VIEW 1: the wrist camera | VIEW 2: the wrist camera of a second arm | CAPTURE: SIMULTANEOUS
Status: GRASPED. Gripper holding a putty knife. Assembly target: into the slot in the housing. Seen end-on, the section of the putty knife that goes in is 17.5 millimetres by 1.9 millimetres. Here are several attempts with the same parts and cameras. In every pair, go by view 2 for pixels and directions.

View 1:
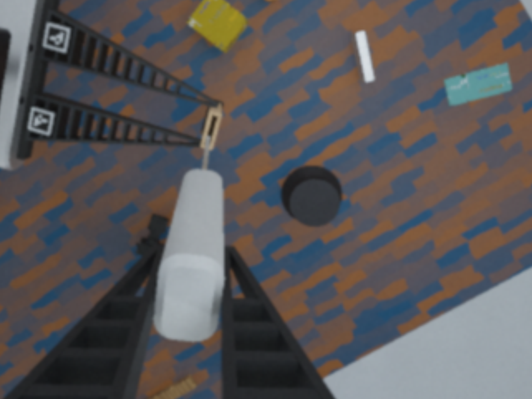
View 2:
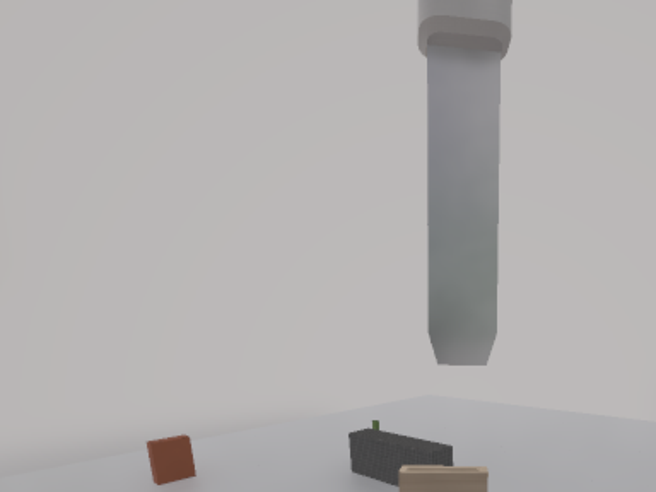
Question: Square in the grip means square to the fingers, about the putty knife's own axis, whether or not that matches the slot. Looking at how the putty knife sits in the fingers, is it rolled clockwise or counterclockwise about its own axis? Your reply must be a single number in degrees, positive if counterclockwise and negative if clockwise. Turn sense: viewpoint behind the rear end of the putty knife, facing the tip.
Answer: -6
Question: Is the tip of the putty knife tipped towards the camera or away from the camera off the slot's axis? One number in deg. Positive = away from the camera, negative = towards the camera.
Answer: 0
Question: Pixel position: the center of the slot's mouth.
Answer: (444,468)

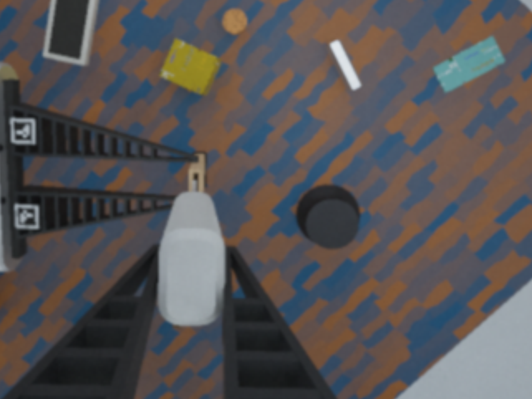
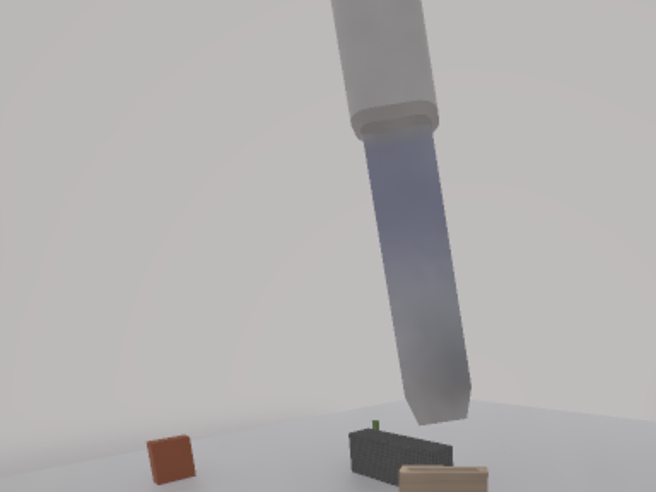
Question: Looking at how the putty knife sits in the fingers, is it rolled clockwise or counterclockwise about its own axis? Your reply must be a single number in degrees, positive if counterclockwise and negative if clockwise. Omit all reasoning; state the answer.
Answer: 0
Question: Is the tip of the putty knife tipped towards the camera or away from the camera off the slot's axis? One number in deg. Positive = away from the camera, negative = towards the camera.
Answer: -3
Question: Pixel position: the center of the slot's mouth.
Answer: (444,468)
